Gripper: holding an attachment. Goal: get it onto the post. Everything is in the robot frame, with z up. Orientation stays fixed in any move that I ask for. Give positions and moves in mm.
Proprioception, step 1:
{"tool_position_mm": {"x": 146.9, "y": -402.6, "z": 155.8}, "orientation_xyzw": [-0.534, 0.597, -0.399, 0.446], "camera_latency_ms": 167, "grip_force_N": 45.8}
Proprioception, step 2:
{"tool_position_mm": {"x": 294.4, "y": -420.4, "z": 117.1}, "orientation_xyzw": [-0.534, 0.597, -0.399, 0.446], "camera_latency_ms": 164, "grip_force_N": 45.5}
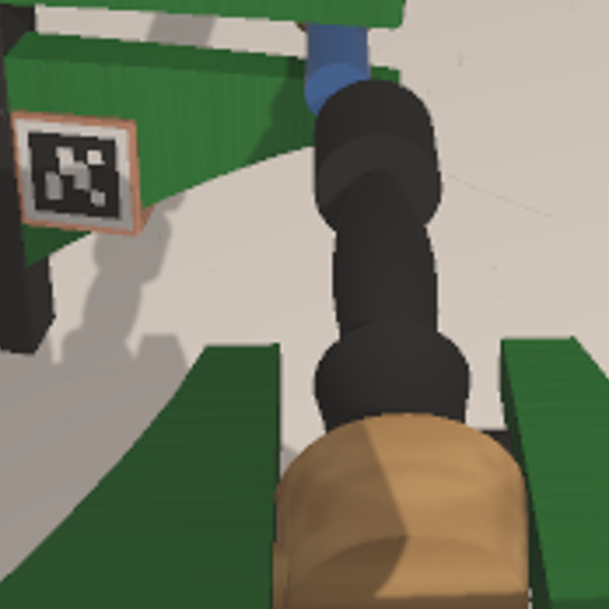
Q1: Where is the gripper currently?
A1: {"x": 294.4, "y": -420.4, "z": 117.1}

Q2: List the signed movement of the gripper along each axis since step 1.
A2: {"x": 147.5, "y": -17.8, "z": -38.7}

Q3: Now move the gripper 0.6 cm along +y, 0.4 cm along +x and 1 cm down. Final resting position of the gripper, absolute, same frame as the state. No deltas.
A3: {"x": 298.4, "y": -414.4, "z": 107.1}
